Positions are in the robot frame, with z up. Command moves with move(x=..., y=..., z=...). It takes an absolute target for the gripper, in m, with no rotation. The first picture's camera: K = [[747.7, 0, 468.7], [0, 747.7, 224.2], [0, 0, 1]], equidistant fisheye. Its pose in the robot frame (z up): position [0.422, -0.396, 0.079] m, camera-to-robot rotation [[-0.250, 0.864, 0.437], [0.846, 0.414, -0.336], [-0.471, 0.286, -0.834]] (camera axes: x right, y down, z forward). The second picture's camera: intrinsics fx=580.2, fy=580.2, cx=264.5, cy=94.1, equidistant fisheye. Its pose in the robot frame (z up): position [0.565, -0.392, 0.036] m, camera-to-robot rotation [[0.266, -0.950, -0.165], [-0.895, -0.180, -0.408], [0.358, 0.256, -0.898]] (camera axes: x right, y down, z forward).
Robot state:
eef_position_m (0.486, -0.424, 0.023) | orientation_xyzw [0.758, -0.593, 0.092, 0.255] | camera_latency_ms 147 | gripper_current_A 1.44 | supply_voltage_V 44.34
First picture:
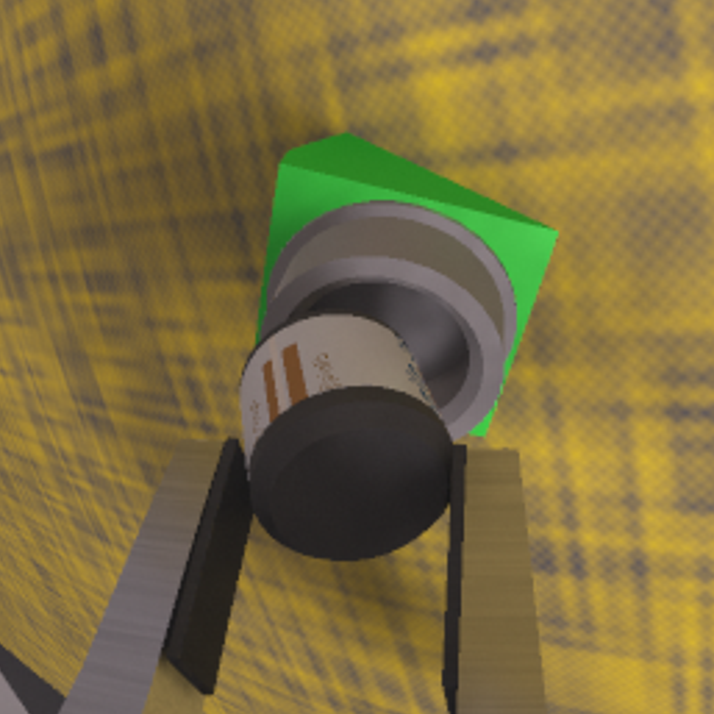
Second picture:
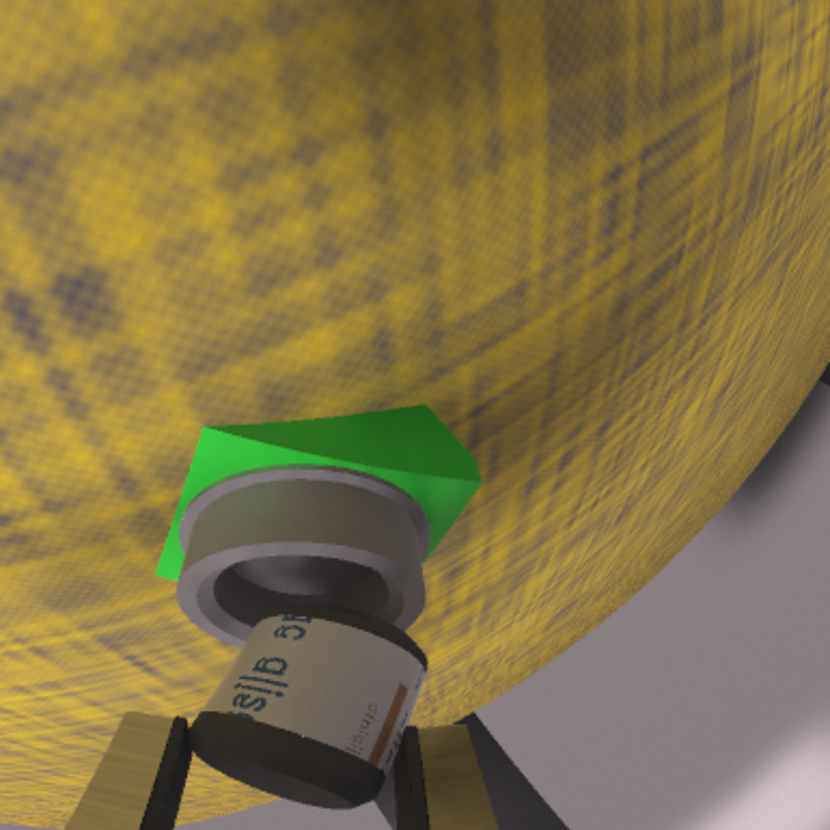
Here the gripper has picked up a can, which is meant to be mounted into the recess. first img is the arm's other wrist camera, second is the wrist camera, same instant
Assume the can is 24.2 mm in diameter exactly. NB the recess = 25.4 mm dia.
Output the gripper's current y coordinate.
-0.424

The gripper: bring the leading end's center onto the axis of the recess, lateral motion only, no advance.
move(x=0.485, y=-0.418, z=0.020)
